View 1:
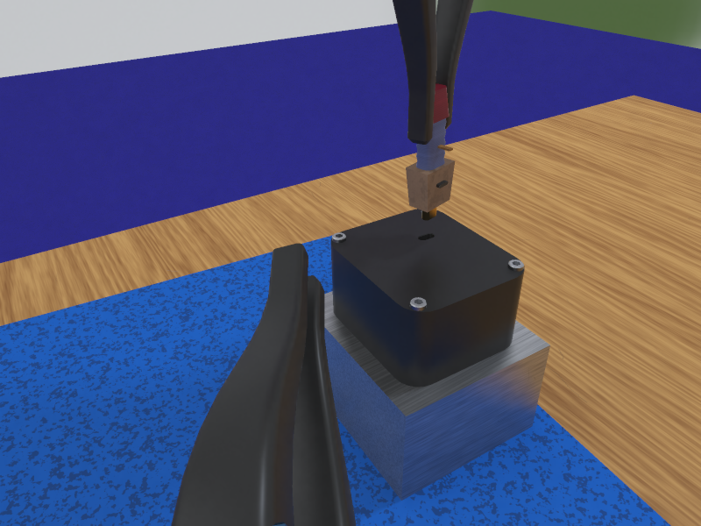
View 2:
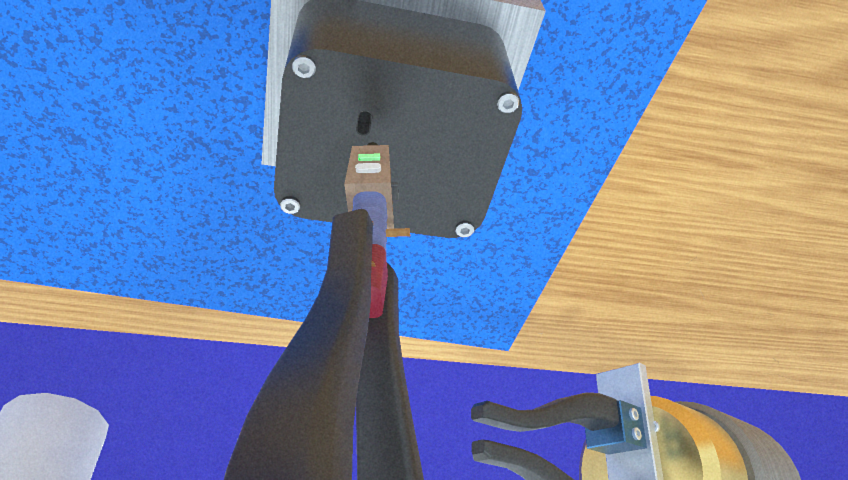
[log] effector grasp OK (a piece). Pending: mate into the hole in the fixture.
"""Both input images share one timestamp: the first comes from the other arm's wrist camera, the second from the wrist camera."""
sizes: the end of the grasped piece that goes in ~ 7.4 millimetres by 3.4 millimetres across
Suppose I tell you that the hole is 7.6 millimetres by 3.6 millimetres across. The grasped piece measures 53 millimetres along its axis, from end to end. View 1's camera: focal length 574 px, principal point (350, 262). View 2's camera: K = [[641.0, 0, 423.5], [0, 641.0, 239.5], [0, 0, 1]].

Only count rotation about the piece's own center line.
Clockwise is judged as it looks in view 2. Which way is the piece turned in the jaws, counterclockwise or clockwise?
Clockwise
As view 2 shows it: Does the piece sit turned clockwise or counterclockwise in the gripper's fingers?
Clockwise
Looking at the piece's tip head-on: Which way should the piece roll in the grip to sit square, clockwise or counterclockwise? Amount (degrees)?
15° clockwise
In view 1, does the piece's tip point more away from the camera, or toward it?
Away
